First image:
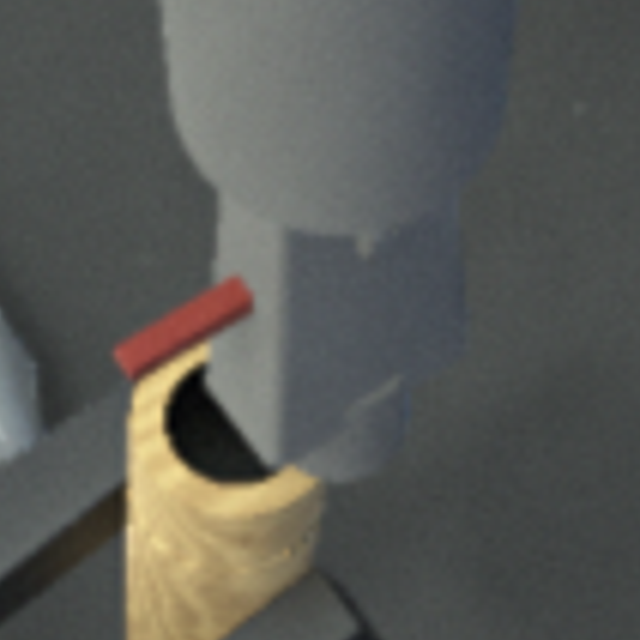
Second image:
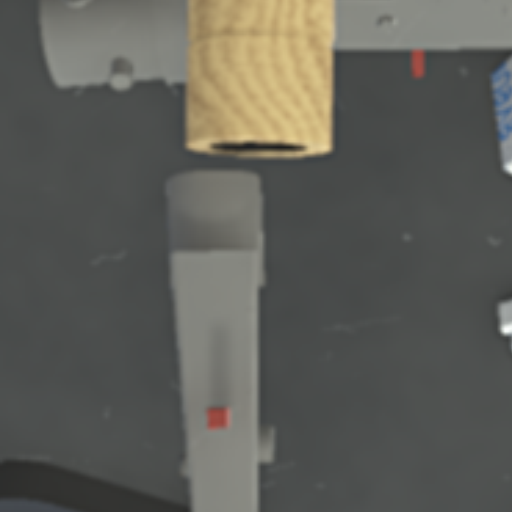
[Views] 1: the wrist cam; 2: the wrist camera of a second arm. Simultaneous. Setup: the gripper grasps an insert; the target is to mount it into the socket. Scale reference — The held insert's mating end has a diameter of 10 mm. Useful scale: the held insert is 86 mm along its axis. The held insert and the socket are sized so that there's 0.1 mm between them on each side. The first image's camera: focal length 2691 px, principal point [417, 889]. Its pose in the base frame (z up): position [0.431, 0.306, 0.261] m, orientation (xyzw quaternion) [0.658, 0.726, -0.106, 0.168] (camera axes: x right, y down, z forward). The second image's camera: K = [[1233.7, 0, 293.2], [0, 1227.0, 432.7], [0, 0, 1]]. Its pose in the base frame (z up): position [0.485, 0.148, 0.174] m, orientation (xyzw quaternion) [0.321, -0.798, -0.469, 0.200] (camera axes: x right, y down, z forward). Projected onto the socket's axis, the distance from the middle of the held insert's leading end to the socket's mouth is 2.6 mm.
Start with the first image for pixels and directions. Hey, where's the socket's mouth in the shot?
[234, 420]
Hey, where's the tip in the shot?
[338, 419]
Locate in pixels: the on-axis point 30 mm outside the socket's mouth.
[258, 204]
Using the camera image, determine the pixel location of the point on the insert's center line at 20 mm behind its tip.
[338, 279]
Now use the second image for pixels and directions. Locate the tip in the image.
[213, 177]
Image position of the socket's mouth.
[258, 147]
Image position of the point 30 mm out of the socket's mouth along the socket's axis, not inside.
[254, 437]
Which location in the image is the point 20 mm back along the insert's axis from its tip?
[220, 364]
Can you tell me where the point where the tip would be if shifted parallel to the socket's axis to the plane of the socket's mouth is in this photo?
[213, 152]
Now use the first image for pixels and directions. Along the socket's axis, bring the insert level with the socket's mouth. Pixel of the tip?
[334, 435]
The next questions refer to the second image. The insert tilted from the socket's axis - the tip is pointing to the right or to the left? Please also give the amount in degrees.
3° left
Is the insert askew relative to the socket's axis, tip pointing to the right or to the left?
left
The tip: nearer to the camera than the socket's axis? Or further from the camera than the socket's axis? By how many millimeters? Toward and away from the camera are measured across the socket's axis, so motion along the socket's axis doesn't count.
5.5 mm further
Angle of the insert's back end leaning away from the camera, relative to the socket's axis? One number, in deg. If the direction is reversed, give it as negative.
-4
